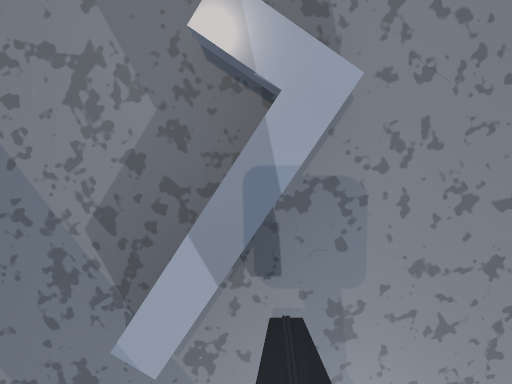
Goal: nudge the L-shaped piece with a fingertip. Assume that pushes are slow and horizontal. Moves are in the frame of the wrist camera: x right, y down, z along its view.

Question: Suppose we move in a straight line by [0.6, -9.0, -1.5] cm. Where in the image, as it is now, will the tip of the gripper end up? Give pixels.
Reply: [307, 79]

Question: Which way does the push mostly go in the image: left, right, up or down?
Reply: up

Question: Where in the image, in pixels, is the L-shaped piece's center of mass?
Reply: [236, 177]

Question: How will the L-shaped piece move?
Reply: It slides, and turns counterclockwise by about 15° (seen from above).

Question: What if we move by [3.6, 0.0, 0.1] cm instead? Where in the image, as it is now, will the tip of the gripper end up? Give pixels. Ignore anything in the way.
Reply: [380, 329]

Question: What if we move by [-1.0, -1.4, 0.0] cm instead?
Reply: [260, 293]
